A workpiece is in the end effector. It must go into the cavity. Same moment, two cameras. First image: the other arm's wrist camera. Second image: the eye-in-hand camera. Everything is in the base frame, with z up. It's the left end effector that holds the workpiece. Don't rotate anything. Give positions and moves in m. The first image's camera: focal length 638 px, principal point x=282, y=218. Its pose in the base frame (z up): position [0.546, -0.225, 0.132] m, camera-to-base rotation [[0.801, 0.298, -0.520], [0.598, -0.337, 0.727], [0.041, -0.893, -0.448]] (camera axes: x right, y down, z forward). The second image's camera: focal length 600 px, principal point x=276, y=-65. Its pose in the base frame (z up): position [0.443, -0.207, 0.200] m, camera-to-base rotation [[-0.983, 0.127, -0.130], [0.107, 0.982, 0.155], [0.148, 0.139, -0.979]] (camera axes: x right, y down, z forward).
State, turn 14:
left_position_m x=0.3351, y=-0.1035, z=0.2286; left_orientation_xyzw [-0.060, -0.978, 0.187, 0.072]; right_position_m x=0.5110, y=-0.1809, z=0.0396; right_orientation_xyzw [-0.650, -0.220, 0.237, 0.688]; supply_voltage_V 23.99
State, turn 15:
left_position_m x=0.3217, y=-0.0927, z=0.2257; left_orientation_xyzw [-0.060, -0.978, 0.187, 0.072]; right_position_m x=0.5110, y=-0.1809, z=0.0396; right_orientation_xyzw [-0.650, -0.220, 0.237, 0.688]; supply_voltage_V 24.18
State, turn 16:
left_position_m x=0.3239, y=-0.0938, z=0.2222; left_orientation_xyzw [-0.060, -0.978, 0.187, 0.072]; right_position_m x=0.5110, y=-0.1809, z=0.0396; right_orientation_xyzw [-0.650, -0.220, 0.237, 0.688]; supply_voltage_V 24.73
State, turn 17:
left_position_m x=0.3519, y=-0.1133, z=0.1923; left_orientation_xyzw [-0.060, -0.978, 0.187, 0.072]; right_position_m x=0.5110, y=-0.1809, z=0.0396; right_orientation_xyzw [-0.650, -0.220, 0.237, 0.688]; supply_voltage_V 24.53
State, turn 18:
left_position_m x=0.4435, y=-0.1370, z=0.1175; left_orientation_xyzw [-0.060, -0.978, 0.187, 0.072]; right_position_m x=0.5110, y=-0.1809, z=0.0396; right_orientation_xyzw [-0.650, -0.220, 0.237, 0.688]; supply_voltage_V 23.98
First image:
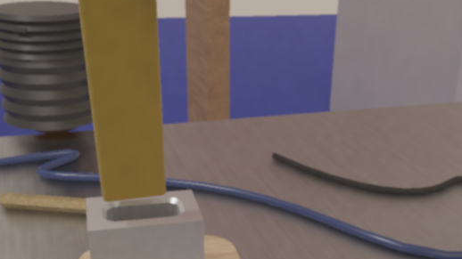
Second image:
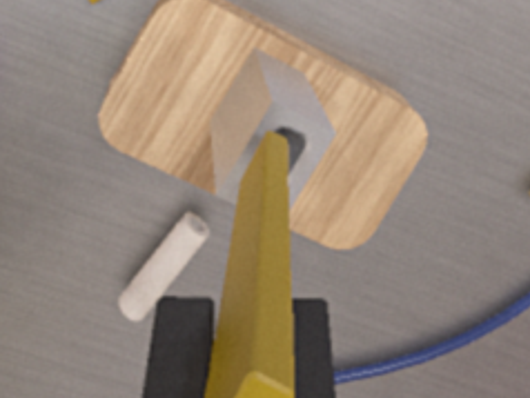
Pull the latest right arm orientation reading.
[-0.650, -0.220, 0.237, 0.688]

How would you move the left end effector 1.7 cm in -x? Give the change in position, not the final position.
x=-0.0170, y=0.0000, z=0.0000

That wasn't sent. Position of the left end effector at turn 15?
x=0.3217, y=-0.0927, z=0.2257

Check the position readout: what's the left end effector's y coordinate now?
-0.1370 m
